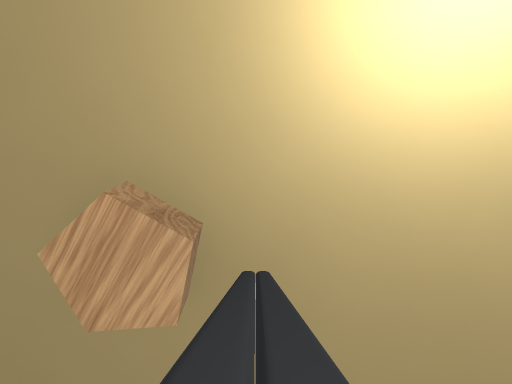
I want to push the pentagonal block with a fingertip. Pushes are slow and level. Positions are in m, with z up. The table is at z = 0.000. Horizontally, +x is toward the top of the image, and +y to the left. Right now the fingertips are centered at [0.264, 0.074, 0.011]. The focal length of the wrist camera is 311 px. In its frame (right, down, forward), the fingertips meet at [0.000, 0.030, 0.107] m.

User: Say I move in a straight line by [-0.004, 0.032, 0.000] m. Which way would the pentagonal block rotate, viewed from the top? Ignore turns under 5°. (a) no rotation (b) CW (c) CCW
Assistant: b

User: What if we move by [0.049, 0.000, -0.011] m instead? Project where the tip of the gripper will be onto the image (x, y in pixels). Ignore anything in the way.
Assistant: [255, 134]
